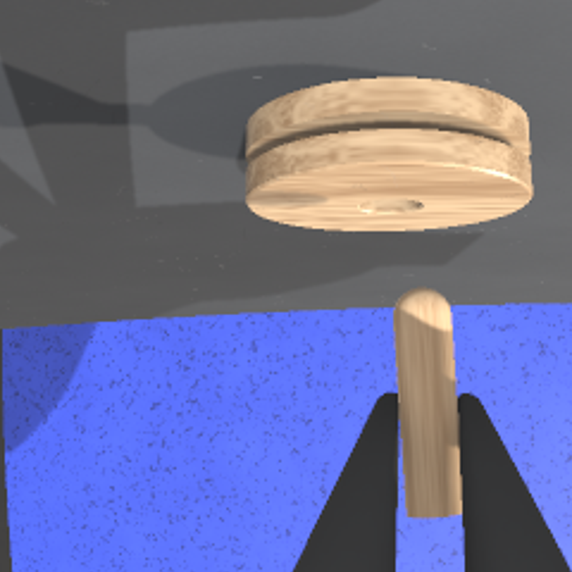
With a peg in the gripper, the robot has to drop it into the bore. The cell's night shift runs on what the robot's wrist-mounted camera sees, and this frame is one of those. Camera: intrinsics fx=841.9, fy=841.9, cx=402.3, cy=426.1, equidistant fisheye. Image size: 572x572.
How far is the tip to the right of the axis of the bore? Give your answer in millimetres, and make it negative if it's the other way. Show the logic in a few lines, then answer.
Tip at (420, 288), bore at (390, 206)
Gap along the axis ≈ 13.5 mm
Pushed straight in, it lands at (418, 207)
Its miss has a component of 27.4 px to the right
Scale that way ≈ 6.11 px/mm
Offset = 27.4 / 6.11 = 4.5 mm
Answer: 4.5

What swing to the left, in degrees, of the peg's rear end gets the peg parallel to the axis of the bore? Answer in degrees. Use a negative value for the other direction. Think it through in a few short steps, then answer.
Tip at (420, 288)
30 mm back along its center line: (432, 472)
If it were straight, that would be at (424, 472)
The difference has a component of 7.7 px to the right
At about 6.17 px/mm, that's 7.7 / 6.17 = 1.2 mm
Its rear end leans asin(1.2 / 30) = 2° that way, so its tip points to the left
Answer: 2
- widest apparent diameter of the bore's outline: 62 px
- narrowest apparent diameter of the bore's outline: 14 px
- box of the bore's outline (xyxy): [359, 199, 421, 213]
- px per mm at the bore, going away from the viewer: 1.4
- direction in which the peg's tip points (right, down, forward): [-0.07, -1.00, -0.03]
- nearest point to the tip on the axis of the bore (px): (392, 288)
